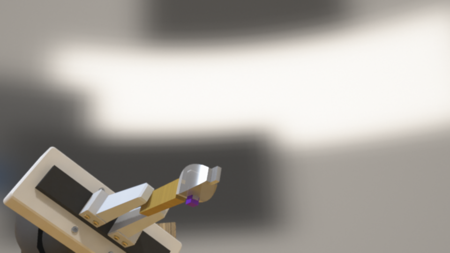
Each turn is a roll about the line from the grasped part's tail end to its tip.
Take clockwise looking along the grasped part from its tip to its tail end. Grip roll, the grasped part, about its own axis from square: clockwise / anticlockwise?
Anticlockwise
